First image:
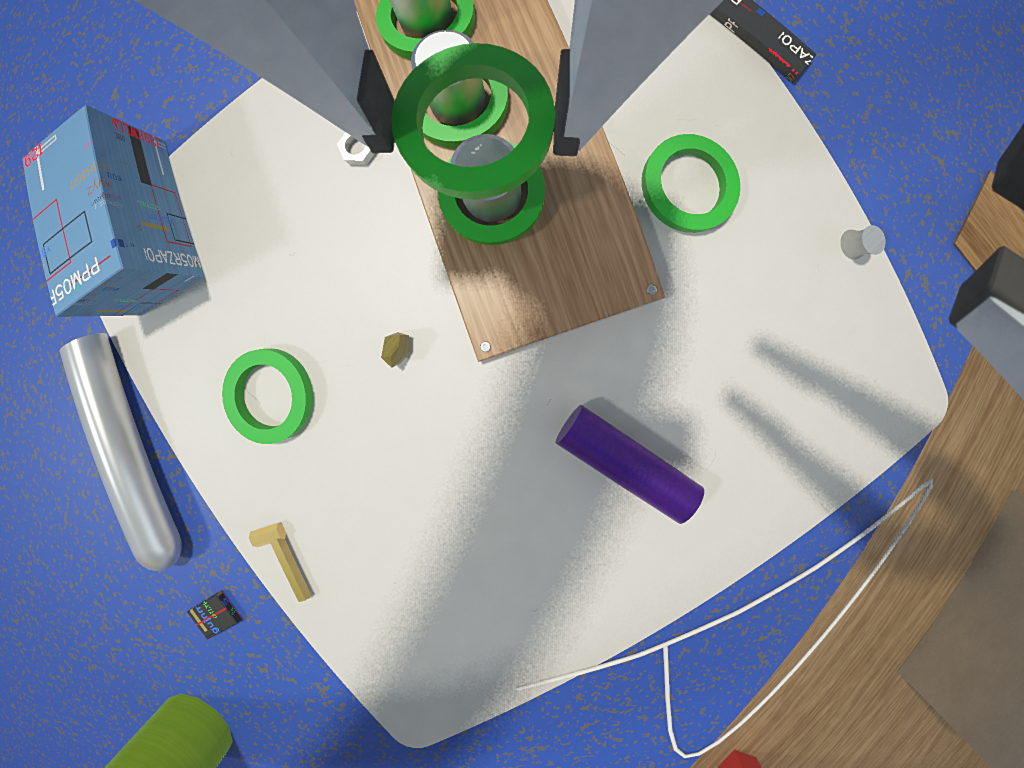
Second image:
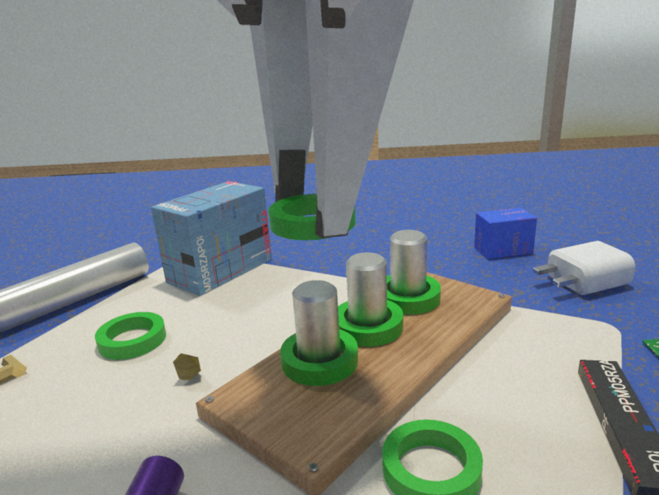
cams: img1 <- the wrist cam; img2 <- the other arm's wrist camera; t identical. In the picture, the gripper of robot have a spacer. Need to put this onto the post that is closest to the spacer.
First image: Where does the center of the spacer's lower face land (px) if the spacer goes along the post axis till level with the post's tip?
[484, 159]

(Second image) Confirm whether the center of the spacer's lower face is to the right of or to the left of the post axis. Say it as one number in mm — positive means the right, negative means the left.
1.8

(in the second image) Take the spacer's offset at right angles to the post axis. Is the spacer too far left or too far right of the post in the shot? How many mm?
Right, 1.8 mm

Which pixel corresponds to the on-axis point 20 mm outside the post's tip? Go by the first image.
[480, 149]

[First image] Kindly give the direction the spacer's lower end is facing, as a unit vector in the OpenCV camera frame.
[0.03, -0.11, 0.99]

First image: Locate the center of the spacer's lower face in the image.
[475, 125]

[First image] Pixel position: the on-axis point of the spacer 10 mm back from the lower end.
[472, 114]

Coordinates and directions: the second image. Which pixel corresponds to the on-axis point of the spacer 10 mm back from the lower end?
[311, 206]

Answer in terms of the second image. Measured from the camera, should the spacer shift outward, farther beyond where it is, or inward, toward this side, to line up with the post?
Inward

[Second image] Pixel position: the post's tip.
[314, 288]

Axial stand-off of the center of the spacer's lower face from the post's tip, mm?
38.3 mm

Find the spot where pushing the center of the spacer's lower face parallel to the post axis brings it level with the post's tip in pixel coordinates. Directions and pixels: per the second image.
[317, 287]

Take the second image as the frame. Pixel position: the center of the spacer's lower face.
[313, 224]

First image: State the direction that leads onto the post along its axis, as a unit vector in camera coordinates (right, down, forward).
[0.02, -0.11, 0.99]

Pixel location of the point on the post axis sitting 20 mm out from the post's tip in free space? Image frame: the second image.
[312, 256]

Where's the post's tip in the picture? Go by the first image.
[484, 165]
